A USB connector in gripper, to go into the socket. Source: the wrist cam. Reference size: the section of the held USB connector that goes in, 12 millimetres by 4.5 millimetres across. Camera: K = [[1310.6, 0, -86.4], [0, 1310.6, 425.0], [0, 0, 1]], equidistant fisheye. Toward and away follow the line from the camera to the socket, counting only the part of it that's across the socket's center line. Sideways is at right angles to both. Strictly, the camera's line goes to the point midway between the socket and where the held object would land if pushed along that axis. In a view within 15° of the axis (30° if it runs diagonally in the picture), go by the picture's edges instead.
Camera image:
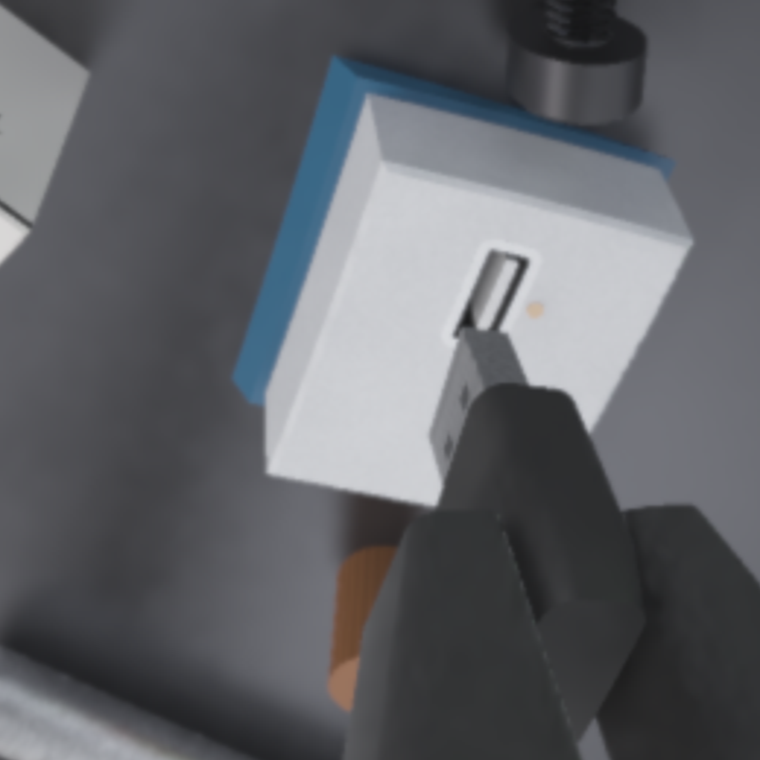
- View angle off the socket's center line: 38.5°
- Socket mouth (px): (490, 298)
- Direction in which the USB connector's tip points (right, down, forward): [0.12, -0.62, 0.78]
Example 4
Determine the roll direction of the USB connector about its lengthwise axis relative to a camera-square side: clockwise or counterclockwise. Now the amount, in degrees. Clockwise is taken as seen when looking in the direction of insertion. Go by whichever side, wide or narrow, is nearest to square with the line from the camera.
Clockwise, 31.3°
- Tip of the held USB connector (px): (467, 384)
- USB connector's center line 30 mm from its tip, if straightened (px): (513, 660)
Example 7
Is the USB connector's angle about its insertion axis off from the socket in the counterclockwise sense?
Yes.
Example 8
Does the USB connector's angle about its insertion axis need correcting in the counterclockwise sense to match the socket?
No.
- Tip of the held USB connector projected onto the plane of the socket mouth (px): (428, 208)
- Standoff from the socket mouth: 27.8 mm
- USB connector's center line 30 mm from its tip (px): (548, 639)
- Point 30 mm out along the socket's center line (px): (536, 496)
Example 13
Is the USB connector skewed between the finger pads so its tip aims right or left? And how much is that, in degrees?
Right, 6.8°
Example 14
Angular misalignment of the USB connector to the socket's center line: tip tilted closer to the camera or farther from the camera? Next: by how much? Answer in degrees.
Farther, 2.7°
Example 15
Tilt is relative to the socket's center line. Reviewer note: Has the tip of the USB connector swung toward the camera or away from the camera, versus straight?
The tip has swung 2.7° away from the camera.
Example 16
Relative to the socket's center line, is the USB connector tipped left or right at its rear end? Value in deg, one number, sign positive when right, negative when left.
5.3
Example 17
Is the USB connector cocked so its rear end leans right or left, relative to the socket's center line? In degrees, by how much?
Right, 5.3°
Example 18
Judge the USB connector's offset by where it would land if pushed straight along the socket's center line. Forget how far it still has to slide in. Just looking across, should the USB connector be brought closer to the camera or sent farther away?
farther away
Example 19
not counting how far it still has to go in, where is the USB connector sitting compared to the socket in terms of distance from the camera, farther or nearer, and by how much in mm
nearer, 13.5 mm
